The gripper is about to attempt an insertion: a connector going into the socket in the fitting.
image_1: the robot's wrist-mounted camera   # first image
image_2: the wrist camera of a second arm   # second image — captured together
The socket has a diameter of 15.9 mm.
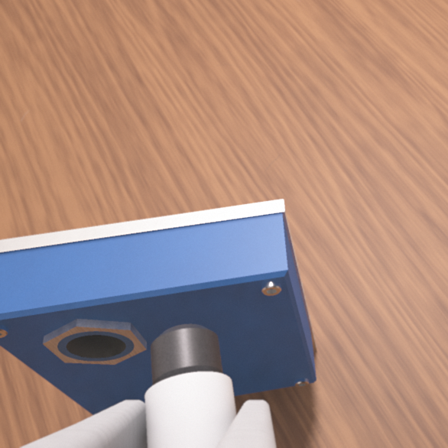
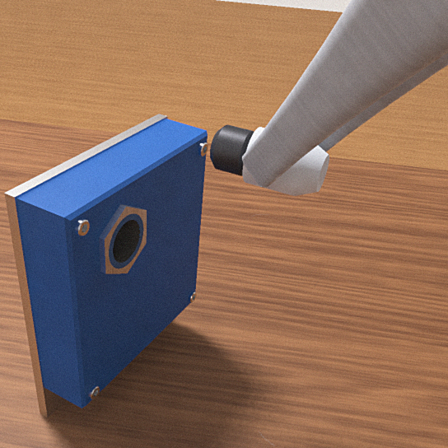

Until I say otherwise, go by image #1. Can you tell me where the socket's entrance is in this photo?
(96, 346)
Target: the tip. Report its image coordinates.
(184, 334)
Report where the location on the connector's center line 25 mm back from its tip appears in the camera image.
(194, 438)
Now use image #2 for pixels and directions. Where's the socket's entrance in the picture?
(126, 241)
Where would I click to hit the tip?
(216, 145)
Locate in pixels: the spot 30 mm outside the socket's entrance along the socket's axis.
(199, 270)
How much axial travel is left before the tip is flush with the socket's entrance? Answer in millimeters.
14.8 mm
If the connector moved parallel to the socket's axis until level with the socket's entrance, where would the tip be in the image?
(180, 134)
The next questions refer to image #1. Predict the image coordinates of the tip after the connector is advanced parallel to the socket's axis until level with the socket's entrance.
(185, 282)
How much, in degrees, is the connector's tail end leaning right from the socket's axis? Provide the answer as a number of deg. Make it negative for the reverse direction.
5
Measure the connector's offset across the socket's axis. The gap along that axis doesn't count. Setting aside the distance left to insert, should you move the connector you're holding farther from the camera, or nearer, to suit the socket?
Farther
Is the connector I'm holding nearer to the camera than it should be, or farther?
It's nearer than it should be.
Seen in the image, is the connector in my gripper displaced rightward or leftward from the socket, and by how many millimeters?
Rightward, 21.4 mm
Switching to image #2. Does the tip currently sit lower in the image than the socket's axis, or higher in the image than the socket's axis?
Higher
